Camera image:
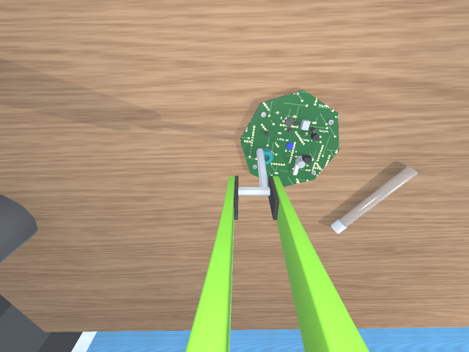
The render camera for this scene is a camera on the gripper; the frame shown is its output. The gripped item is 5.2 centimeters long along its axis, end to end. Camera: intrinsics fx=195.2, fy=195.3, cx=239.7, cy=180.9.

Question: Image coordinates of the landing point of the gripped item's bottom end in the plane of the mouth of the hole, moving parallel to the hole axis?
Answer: [259, 150]
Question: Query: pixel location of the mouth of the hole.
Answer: [266, 158]
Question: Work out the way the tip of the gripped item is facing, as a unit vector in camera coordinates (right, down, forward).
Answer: [0.01, -0.66, 0.76]
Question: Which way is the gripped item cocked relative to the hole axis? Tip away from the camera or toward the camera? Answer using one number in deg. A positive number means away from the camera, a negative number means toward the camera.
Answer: -9
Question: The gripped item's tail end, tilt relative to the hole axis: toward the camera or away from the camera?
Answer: away
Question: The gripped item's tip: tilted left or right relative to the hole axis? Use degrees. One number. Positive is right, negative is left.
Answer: +3
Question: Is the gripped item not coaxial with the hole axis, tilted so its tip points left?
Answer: no
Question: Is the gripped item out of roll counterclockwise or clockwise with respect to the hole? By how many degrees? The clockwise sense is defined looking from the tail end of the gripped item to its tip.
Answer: Hard to tell from this view: probably between 17 deg clockwise and 20 deg counterclockwise. A closer look or another angle would help.
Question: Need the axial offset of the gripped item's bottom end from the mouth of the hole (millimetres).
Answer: 1.5 mm
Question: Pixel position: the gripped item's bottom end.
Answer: [259, 150]
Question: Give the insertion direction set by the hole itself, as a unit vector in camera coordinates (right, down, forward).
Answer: [0.00, -0.52, 0.86]
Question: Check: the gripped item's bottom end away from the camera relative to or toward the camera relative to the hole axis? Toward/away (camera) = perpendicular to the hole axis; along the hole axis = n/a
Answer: toward
